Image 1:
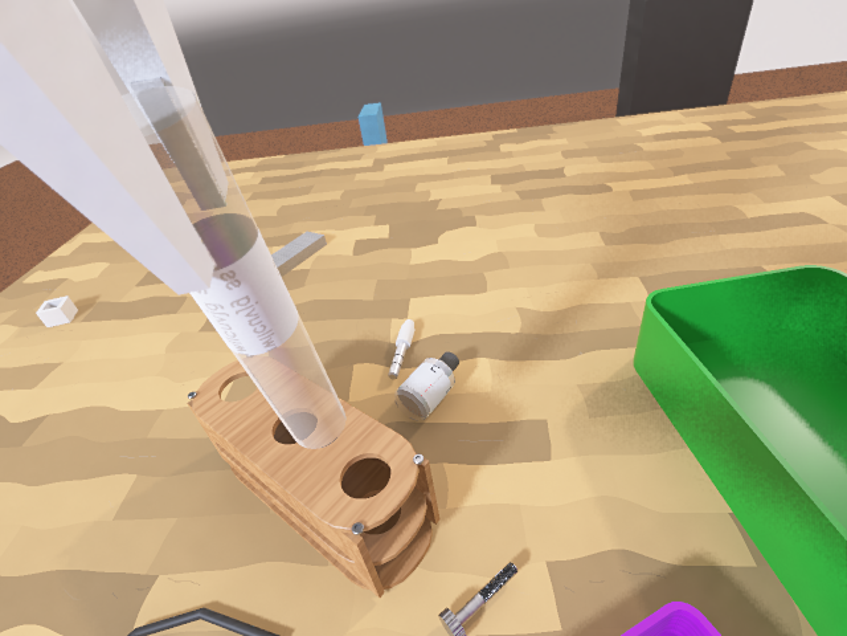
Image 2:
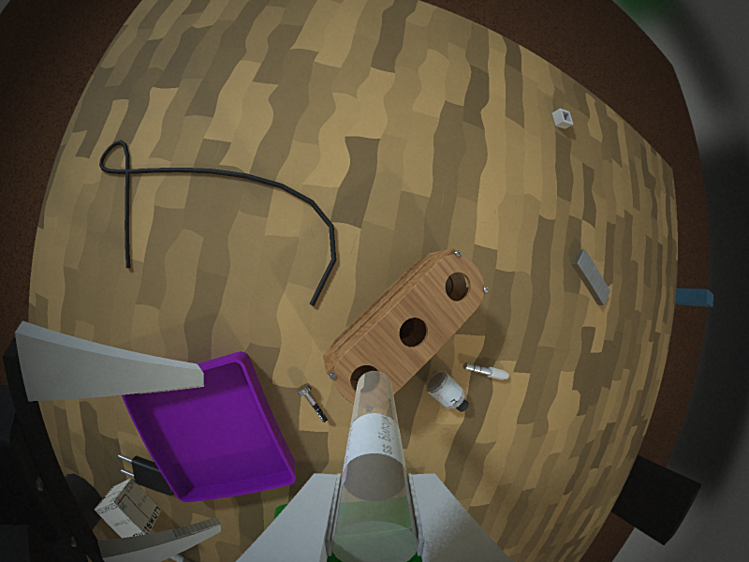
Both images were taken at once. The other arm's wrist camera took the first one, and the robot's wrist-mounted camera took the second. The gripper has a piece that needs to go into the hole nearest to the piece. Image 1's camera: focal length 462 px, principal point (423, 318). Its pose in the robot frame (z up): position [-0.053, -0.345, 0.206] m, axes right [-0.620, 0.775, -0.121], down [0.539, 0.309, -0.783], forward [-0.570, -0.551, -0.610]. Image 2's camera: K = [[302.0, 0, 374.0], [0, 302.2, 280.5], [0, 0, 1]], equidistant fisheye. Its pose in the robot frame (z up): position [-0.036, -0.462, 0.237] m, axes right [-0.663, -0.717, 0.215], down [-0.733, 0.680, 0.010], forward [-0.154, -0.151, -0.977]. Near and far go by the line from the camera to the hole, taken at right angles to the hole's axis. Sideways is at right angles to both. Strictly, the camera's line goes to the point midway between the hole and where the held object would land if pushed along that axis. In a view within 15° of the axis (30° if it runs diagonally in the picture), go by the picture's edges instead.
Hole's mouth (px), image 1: (365, 475)
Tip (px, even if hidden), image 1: (319, 424)
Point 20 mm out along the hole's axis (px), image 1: (354, 443)
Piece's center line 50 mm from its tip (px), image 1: (267, 334)
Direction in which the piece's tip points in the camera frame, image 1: [0.10, 0.64, 0.77]
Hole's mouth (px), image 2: (365, 379)
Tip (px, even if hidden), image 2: (374, 386)
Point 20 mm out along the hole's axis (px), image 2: (372, 390)
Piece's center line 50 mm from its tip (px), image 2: (374, 430)
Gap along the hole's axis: 35.8 mm
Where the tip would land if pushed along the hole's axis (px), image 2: (362, 367)
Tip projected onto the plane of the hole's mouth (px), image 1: (343, 484)
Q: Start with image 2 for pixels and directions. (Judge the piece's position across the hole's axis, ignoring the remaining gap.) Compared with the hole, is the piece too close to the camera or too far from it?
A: Too close
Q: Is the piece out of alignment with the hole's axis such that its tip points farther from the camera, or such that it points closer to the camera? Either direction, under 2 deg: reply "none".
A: Farther
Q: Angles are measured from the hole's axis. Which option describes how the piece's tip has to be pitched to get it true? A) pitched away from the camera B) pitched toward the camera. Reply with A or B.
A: B
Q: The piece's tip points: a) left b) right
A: b
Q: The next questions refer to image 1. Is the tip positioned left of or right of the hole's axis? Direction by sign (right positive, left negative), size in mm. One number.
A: -8.8
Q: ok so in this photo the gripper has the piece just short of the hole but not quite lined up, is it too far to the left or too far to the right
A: too far to the left
